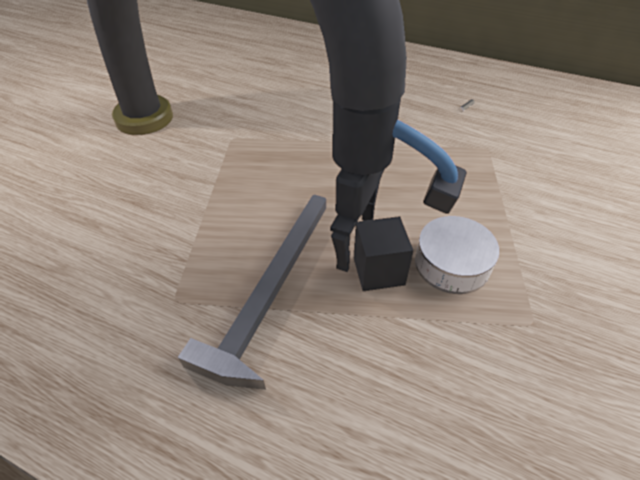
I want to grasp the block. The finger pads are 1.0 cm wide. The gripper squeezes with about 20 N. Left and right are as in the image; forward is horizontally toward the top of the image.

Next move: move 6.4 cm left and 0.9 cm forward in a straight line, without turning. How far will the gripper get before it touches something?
All the way
